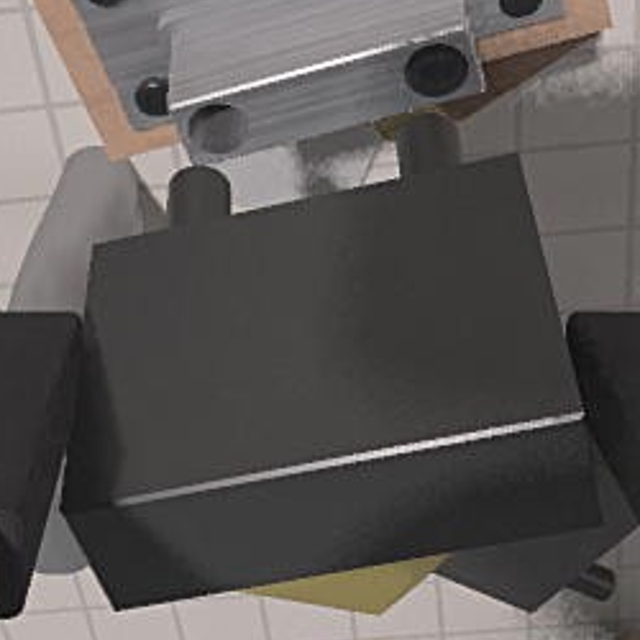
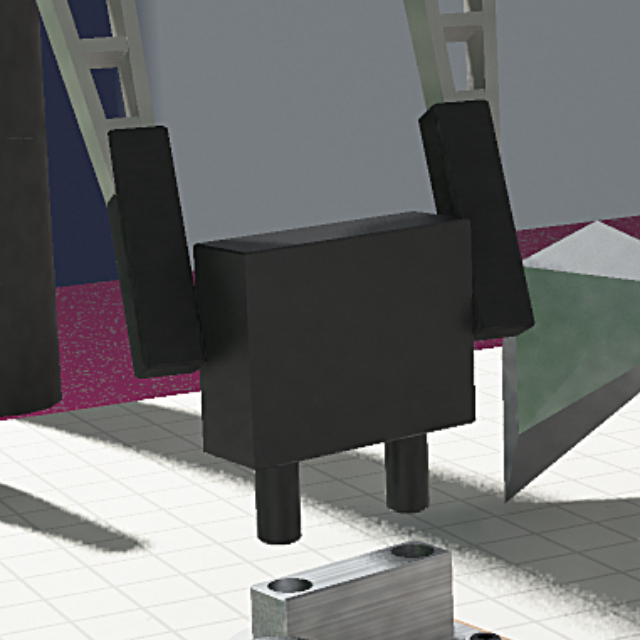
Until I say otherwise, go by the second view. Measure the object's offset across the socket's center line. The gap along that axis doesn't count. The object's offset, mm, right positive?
-1 mm
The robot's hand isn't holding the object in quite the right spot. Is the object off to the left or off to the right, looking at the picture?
It's off to the left.
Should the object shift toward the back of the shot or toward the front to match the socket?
Toward the back
